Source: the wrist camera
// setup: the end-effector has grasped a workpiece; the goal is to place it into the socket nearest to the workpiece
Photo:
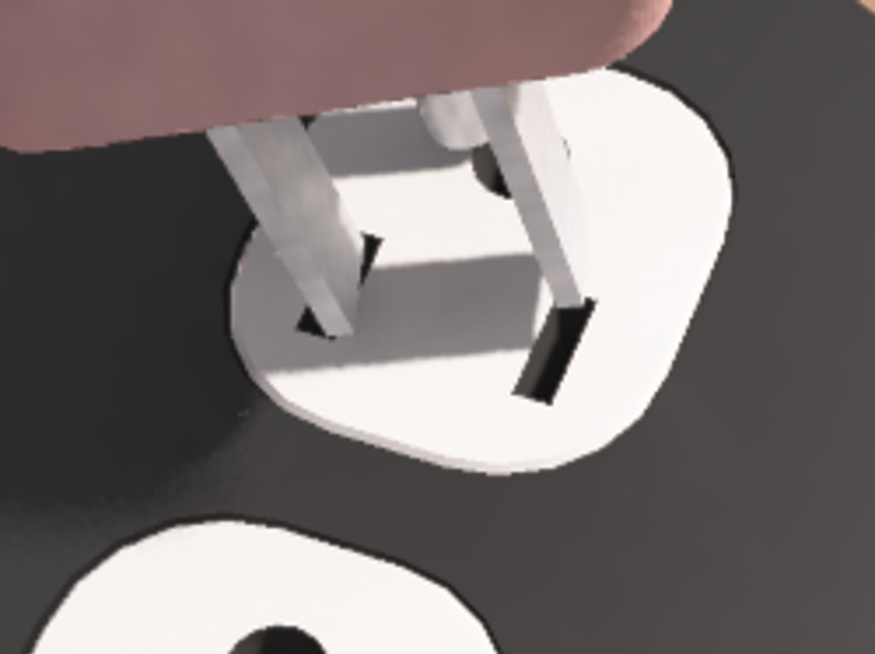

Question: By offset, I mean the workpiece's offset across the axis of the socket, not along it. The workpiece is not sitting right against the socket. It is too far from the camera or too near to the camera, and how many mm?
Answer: Too far from the camera, by 1.7 mm.
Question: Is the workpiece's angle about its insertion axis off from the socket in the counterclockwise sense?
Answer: Yes.
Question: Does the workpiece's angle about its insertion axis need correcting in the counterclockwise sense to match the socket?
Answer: No.
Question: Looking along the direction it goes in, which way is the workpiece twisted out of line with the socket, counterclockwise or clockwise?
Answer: It's twisted 19.7° counterclockwise out of line.
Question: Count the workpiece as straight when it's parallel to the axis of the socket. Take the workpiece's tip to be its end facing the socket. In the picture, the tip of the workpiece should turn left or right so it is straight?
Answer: left
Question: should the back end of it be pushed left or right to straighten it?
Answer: right
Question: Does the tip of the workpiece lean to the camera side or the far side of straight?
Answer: It leans to the camera side, by 5.4°.
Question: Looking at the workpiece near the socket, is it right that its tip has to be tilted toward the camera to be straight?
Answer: No
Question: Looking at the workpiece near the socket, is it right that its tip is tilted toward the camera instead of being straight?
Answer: Yes
